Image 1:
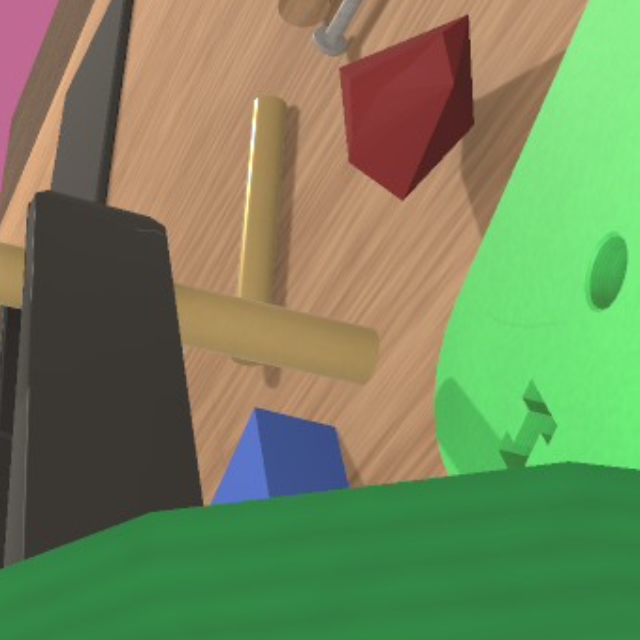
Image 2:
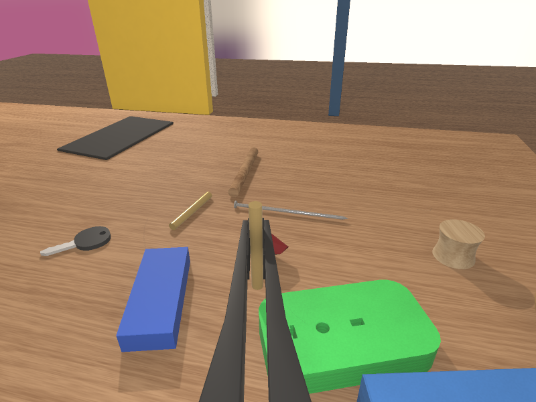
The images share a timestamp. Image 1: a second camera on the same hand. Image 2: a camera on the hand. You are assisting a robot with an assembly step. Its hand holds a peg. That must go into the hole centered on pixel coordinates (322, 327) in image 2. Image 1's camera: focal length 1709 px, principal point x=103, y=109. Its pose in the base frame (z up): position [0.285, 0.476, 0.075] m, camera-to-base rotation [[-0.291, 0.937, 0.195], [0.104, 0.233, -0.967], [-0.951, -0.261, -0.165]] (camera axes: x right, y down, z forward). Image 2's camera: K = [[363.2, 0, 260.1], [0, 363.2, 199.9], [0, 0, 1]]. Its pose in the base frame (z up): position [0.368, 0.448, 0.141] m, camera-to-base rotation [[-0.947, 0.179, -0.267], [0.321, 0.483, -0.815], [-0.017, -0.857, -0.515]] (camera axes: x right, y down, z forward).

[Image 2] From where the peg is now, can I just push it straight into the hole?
Not yet. Swing the peg's back end 3 degrees away from the camera, pivoting on its tip. Shift the peg 29.8 mm right and 17.7 mm toward the camera. Then guide it straight in.
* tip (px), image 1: x=366, y=356
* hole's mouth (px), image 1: x=605, y=271
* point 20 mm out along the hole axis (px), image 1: x=363, y=206
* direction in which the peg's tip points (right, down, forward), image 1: [0.95, 0.24, 0.20]
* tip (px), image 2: x=257, y=285
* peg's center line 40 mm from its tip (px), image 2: x=255, y=216
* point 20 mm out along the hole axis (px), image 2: x=326, y=293
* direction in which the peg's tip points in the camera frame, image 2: [0.02, 0.83, 0.55]
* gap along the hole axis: 5.1 mm
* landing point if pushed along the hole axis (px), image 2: x=257, y=293
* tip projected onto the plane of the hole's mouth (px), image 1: x=416, y=369
